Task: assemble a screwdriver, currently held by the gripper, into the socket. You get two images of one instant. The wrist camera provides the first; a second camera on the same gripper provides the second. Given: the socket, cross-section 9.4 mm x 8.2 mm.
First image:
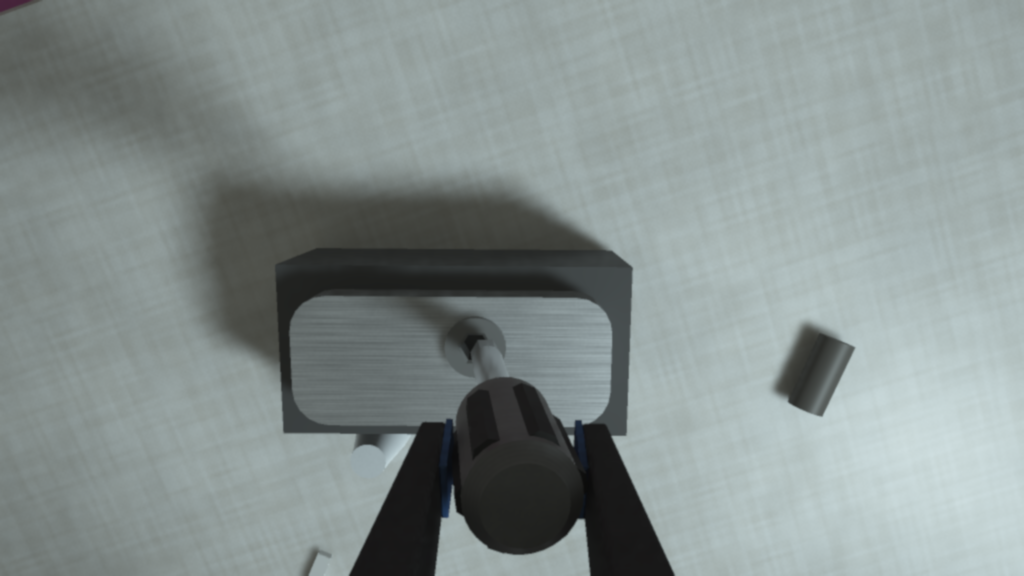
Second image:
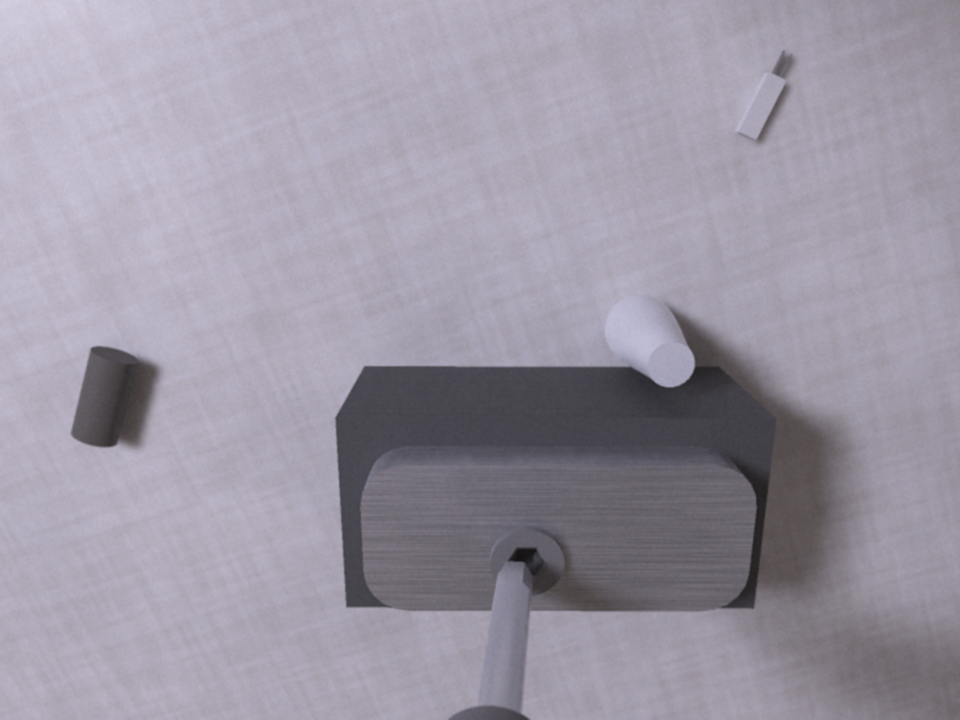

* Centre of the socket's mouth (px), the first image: [475, 348]
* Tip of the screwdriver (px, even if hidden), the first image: [485, 351]
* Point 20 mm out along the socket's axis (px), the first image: [471, 365]
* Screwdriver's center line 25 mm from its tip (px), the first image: [491, 375]
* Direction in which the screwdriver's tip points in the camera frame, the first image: [-0.11, -0.18, 0.98]
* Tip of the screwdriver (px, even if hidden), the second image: [515, 574]
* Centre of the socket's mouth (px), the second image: [527, 564]
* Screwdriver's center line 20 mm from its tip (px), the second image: [509, 621]
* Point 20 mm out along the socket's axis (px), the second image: [532, 609]
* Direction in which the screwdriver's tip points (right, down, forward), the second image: [0.11, -0.26, 0.96]
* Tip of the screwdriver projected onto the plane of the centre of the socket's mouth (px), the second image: [514, 564]
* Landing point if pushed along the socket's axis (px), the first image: [485, 347]
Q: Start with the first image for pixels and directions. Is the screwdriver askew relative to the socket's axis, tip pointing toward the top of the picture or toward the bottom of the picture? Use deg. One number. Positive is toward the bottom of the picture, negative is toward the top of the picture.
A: -0.7
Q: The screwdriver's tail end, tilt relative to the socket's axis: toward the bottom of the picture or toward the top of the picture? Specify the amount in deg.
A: 0.7° down
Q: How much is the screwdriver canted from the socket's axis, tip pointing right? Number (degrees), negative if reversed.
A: -6.2
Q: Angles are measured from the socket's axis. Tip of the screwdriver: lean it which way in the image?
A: Right
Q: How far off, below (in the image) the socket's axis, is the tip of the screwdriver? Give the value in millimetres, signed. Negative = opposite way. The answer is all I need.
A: 0
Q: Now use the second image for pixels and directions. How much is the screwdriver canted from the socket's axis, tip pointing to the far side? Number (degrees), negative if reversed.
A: 1.3
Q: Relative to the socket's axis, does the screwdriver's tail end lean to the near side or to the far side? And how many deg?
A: 1.3° to the near side
